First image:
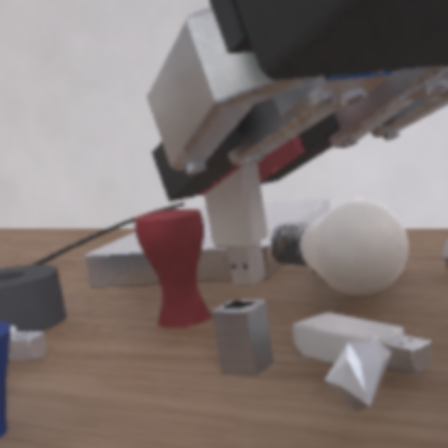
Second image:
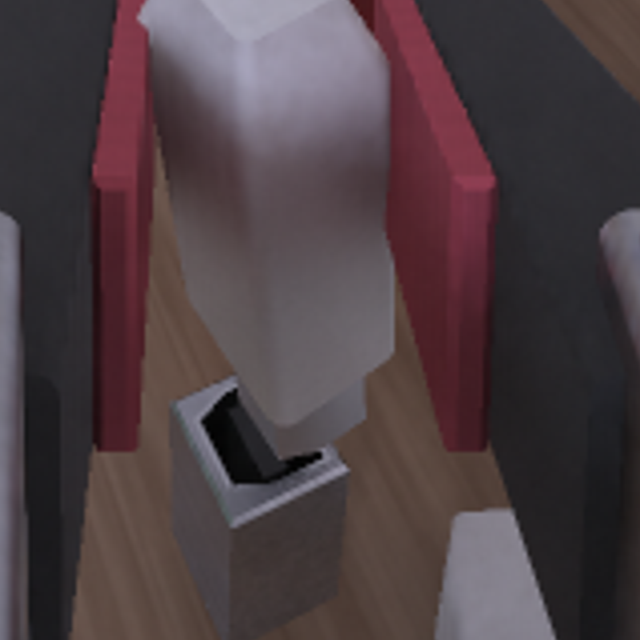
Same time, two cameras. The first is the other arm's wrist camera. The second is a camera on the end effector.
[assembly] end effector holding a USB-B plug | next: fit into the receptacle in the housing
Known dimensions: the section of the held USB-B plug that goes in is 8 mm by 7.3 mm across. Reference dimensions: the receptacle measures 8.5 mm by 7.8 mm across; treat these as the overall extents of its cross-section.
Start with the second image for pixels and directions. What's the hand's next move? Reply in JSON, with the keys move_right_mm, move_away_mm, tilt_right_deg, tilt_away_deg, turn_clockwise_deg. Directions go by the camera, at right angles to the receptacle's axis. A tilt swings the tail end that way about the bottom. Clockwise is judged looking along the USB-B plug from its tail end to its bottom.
{"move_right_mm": -3.0, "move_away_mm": 1.6, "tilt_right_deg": 5, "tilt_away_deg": 6, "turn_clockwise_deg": 5}
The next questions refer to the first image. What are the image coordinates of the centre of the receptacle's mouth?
[239, 305]
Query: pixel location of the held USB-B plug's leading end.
[247, 280]
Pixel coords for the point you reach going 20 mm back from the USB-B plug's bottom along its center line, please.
[236, 213]
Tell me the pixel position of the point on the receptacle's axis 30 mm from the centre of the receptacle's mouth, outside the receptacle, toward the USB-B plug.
[224, 202]
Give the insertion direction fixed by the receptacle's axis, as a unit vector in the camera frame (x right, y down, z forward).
[0.08, 0.96, 0.26]
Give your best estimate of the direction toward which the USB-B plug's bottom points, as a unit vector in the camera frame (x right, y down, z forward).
[0.08, 0.92, 0.39]
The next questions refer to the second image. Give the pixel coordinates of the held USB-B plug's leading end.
[297, 403]
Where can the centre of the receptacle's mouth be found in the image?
[257, 432]
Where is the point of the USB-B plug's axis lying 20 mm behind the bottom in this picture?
[282, 258]
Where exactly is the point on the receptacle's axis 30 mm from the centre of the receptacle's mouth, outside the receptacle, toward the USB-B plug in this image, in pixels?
[267, 182]
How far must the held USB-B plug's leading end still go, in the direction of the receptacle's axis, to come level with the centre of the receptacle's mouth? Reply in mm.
6.9 mm
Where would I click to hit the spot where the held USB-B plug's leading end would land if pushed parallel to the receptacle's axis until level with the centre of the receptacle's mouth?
[294, 455]
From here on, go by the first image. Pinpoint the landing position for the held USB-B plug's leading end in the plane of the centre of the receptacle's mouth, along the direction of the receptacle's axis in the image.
[251, 303]
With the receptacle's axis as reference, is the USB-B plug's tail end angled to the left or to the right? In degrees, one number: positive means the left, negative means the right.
2
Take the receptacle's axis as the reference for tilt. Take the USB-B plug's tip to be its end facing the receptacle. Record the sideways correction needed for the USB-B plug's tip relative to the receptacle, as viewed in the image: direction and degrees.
Left, 2°
